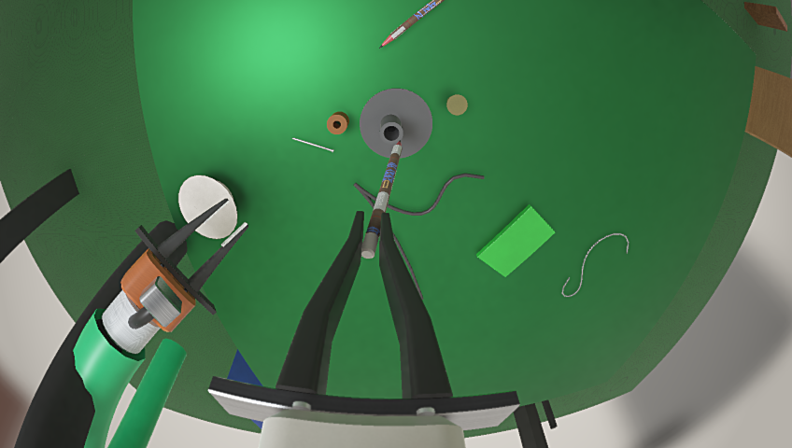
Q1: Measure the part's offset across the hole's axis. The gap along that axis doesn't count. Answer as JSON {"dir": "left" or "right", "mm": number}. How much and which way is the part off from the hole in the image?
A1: {"dir": "right", "mm": 7.5}
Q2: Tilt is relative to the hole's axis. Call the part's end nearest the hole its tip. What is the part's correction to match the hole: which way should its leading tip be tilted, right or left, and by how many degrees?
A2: Left, 9.7 degrees
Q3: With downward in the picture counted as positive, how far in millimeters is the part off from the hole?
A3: +4.0 mm
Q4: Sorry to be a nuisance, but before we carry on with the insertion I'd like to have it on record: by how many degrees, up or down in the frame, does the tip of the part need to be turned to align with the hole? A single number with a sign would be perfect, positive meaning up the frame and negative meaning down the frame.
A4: -9.2°
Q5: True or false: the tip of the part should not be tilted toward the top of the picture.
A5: True
